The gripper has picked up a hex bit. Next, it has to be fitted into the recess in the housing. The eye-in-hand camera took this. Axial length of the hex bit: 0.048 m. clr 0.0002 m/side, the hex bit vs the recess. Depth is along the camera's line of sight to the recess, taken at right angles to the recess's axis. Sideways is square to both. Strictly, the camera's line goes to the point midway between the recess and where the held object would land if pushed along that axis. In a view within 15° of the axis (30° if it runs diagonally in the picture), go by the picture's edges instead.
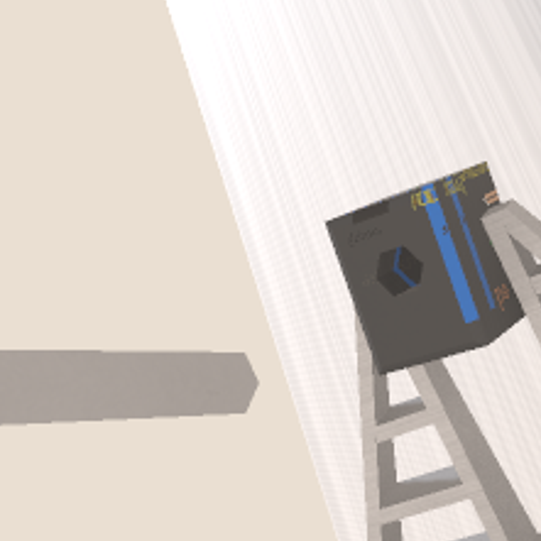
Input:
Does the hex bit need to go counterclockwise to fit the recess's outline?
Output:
Yes
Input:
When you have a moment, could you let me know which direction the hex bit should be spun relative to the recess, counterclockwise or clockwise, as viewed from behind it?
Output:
Counterclockwise
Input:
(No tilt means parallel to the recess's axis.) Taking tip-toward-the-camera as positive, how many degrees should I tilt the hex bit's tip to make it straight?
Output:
-2 degrees
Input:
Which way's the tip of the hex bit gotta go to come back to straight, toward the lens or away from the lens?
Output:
Away
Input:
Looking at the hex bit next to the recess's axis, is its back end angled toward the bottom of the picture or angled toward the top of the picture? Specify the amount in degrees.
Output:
up, 17 deg
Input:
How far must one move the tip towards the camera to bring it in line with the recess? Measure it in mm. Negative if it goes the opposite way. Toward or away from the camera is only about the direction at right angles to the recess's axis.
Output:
-4
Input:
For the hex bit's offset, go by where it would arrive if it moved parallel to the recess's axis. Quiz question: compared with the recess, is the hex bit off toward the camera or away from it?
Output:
Toward it
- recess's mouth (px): (399, 271)
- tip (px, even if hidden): (233, 383)
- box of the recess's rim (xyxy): [376, 246, 422, 296]
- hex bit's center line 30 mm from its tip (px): (28, 386)
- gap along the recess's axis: 62 mm
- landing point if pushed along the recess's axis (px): (428, 271)
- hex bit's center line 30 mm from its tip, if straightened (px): (76, 473)
